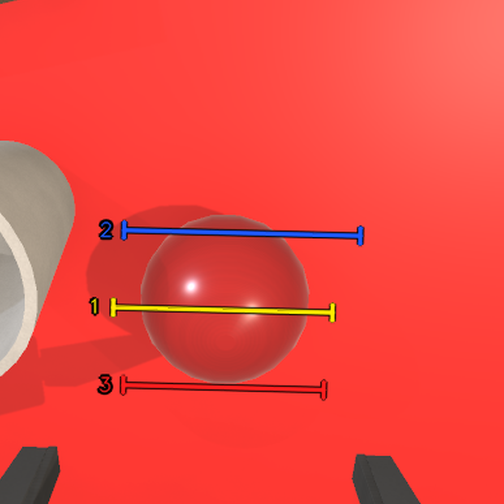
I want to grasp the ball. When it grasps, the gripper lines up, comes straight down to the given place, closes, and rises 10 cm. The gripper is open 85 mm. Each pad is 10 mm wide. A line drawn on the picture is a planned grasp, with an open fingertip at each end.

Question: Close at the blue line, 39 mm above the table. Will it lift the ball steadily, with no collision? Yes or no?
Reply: No
